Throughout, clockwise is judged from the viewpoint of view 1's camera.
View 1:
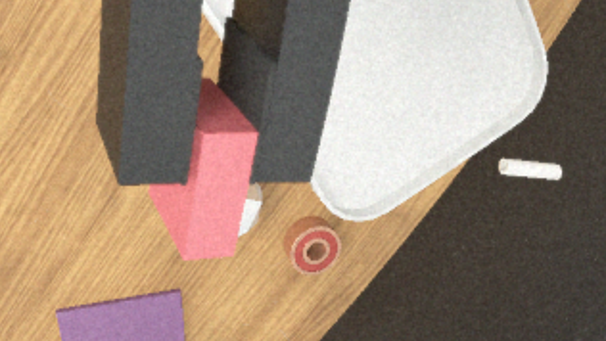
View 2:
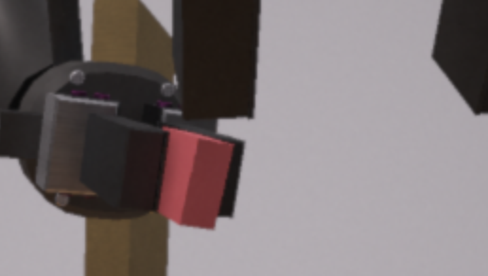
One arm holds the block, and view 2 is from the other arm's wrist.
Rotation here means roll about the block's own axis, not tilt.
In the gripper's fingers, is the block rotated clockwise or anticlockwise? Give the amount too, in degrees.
anticlockwise, 4.0°
